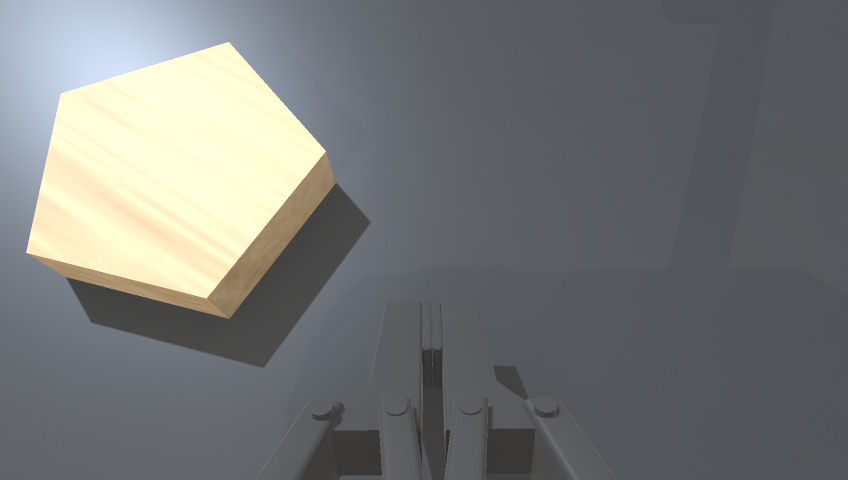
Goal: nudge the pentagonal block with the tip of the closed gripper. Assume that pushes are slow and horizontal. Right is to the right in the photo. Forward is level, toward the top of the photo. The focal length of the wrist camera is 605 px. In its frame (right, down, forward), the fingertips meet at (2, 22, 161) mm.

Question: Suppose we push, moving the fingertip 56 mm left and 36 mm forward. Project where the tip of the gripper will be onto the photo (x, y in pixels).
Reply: (237, 202)

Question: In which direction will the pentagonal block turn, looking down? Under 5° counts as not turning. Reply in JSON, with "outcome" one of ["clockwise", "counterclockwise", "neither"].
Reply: {"outcome": "neither"}

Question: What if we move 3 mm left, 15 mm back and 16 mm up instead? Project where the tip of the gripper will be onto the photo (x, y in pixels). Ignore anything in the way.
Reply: (419, 364)

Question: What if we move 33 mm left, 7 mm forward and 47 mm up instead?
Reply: (265, 225)

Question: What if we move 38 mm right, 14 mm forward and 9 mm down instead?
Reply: (563, 282)

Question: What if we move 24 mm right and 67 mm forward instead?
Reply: (507, 110)

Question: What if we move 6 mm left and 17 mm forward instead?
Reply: (410, 262)

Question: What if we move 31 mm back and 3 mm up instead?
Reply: (432, 444)
